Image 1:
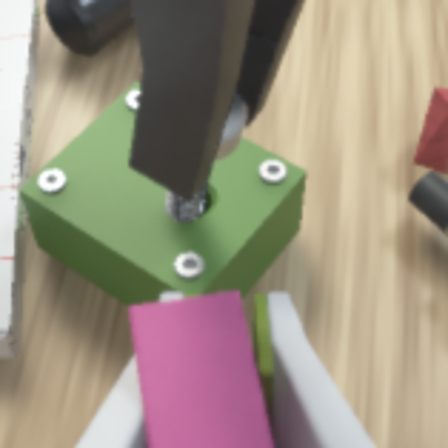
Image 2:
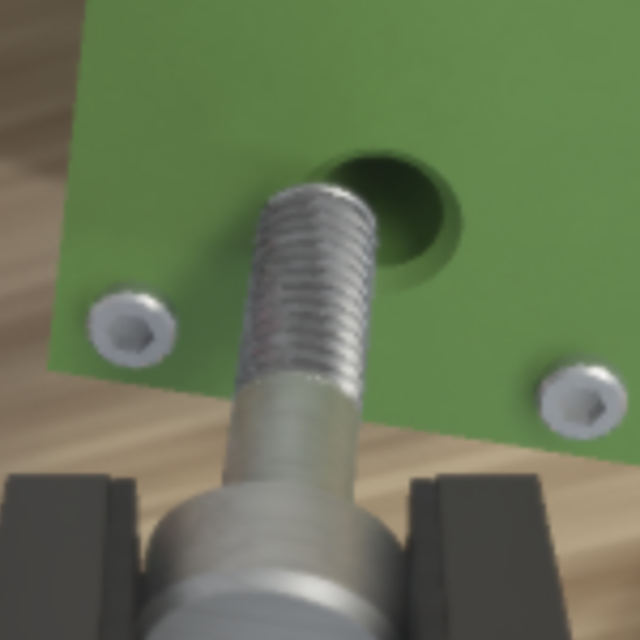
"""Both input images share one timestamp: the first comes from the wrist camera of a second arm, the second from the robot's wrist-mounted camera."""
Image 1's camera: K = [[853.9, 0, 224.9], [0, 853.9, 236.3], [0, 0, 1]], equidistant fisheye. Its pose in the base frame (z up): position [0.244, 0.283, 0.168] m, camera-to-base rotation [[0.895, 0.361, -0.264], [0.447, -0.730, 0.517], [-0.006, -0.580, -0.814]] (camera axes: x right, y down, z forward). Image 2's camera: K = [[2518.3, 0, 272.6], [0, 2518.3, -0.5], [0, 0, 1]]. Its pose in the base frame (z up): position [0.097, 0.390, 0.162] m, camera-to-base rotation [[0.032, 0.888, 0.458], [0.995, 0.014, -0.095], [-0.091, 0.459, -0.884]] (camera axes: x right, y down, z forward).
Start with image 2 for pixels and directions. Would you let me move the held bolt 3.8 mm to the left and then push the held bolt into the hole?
No. That move goes the wrong way. Tilt the held bolt's rear end 11° toward the viewer, pivoting on its tip. Move the held bolt 3.8 mm to the right. Then guide it straight in.
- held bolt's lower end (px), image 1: (183, 207)
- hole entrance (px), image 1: (192, 198)
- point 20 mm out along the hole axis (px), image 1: (188, 136)
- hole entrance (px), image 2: (376, 222)
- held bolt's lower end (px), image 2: (318, 224)
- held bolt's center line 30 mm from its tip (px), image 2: (275, 595)
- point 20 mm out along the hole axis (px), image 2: (357, 406)
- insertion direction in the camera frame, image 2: [0.09, -0.46, 0.88]
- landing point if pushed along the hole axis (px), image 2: (319, 217)
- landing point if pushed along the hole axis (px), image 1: (183, 210)
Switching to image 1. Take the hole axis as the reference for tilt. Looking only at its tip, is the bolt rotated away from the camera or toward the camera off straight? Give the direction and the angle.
Away from the camera, 6°
